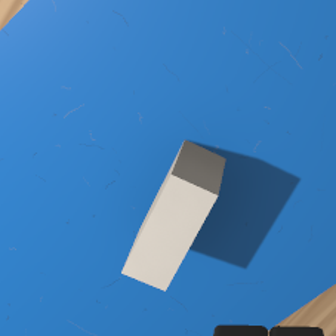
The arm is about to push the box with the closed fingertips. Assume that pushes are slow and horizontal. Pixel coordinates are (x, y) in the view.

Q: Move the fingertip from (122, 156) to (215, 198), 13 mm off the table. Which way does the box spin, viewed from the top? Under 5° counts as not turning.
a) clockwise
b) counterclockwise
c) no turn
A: a

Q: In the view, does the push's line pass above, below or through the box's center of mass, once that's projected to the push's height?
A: Above it

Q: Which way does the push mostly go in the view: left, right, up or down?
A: right
